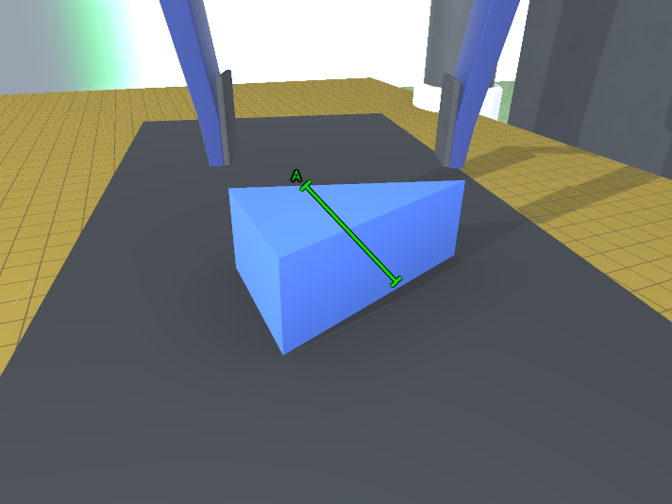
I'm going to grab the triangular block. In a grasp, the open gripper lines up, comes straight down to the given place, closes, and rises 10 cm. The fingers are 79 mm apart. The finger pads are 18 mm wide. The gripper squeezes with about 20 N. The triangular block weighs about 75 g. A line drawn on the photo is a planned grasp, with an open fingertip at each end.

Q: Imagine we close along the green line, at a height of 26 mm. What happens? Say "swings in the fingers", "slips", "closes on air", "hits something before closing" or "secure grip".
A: secure grip
